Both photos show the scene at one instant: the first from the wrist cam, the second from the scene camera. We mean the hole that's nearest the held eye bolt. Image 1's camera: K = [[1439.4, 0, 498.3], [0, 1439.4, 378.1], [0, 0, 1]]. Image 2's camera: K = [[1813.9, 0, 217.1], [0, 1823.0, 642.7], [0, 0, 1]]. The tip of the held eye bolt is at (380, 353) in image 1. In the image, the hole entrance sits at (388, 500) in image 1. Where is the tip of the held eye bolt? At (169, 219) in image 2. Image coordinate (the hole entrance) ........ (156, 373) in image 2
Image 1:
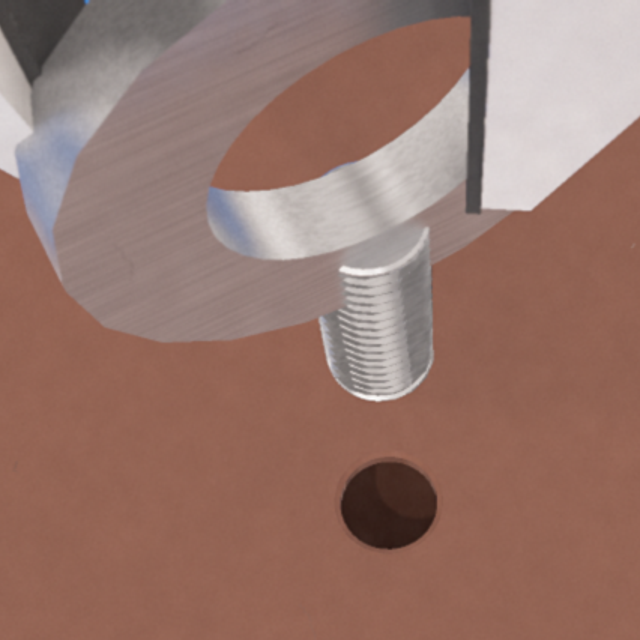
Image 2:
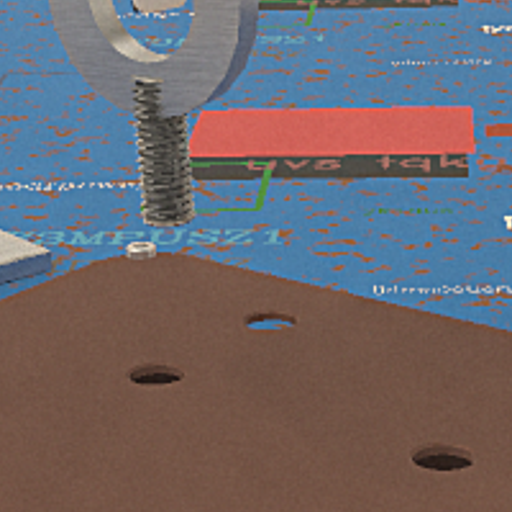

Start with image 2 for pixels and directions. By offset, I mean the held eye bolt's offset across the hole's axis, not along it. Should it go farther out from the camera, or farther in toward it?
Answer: Farther in toward the camera, 2.4 mm.

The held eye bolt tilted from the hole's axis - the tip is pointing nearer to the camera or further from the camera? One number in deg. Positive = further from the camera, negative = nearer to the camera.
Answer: -1

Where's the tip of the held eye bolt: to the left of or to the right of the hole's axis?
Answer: Right

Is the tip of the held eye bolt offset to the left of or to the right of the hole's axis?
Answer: Right
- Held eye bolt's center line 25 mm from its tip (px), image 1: (366, 225)
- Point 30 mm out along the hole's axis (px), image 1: (385, 397)
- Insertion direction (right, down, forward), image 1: [-0.06, 0.39, 0.92]
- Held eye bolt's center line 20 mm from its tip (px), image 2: (160, 110)
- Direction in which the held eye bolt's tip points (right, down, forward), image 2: [0.07, 0.87, 0.49]
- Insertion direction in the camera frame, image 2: [0.04, 0.86, 0.50]
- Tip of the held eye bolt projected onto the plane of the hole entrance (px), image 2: (177, 367)
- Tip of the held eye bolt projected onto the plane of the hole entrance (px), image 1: (383, 459)
